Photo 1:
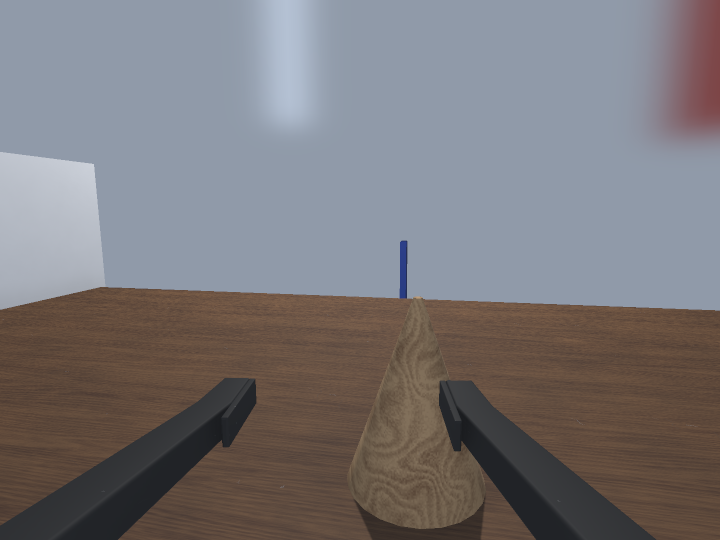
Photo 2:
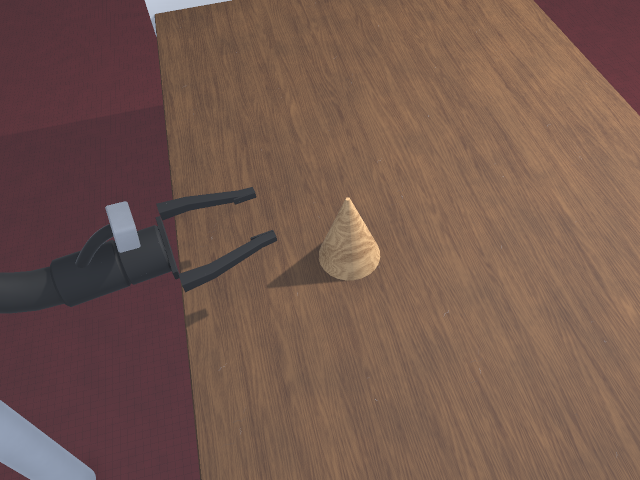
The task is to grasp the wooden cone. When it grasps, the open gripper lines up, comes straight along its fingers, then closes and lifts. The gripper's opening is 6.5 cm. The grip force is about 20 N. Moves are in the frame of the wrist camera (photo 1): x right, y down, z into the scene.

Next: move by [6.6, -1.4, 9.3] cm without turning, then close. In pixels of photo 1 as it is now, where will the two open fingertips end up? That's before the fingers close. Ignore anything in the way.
[408, 320] and [521, 321]

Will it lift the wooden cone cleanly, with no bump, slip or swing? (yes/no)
no
